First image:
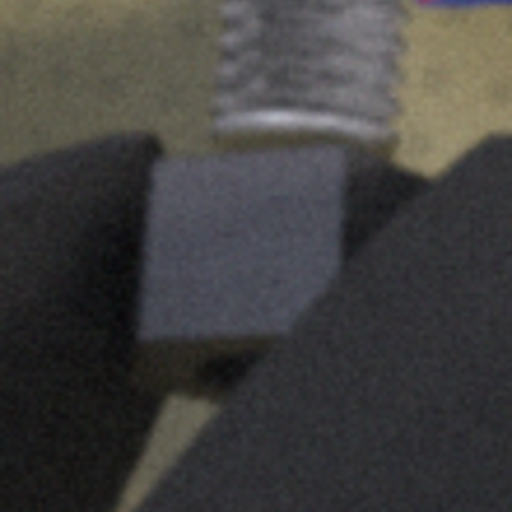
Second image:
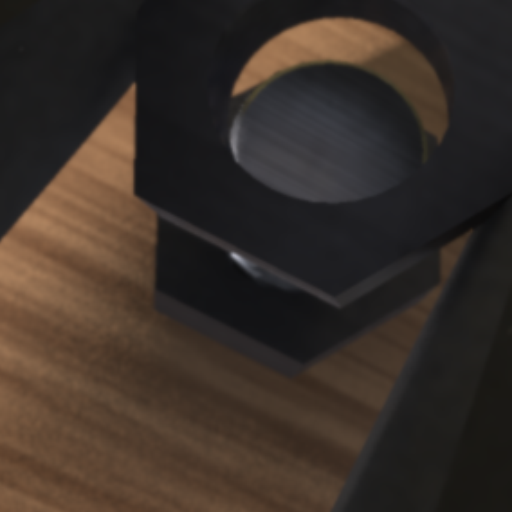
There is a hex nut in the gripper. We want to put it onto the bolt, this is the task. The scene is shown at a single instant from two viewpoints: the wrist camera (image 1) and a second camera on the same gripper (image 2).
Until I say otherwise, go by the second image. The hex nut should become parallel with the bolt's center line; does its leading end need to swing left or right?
Left

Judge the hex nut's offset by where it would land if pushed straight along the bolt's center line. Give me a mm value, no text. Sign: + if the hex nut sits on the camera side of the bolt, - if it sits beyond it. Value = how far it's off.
-1.2

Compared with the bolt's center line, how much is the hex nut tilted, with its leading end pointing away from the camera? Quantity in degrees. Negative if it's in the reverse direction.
8

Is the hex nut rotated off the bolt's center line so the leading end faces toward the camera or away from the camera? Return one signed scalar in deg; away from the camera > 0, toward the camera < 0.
8
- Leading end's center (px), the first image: (306, 209)
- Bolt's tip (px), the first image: (301, 150)
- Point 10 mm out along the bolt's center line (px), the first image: (290, 276)
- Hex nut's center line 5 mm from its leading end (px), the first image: (303, 270)
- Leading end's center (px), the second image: (340, 119)
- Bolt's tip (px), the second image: (332, 148)
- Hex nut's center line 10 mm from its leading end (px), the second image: (335, 95)
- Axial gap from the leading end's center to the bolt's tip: 0.45 cm
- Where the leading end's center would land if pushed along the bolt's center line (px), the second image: (333, 133)
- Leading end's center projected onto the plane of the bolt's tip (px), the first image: (312, 153)

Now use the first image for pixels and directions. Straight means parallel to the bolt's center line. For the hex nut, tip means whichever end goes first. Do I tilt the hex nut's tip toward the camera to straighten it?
Yes.

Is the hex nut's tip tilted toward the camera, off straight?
No.

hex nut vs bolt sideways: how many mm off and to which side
0.9 mm, right

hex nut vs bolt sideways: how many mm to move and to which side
0.9 mm, left

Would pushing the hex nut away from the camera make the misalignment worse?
Yes
